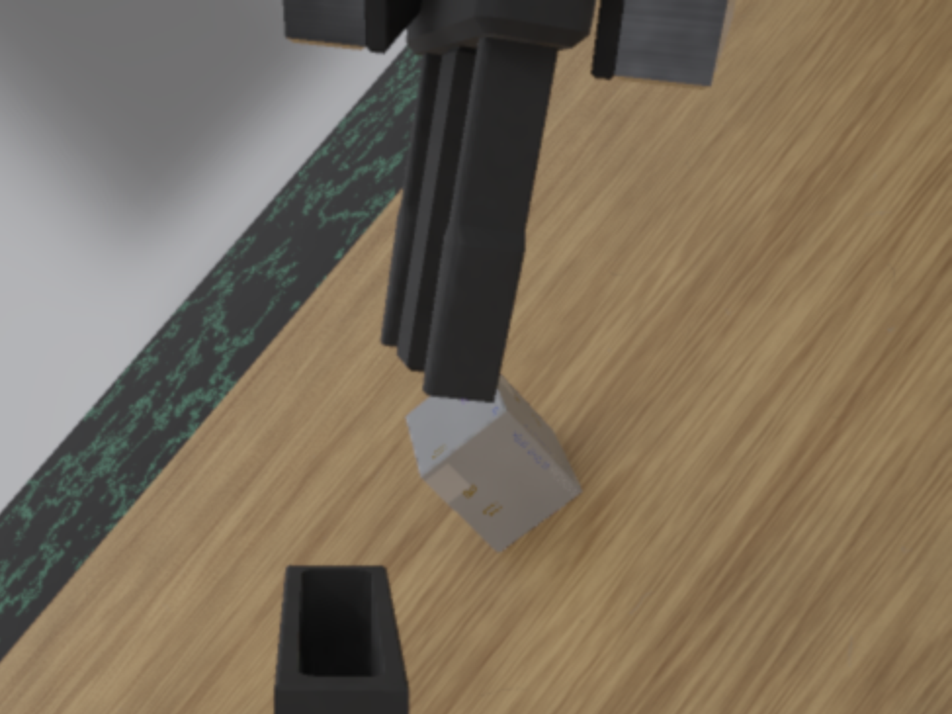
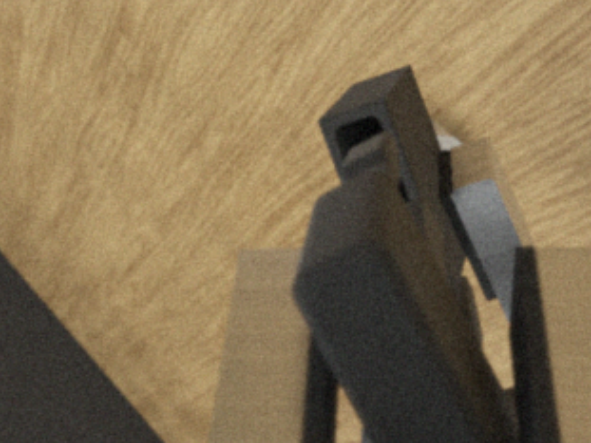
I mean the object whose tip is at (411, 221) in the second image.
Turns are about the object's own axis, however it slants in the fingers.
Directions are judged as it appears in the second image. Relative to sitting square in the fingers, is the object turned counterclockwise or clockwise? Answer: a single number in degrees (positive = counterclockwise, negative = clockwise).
27.0
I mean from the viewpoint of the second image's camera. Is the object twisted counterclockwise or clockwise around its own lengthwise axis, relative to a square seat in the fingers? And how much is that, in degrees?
Counterclockwise, 27.0°
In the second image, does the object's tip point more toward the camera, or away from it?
Away
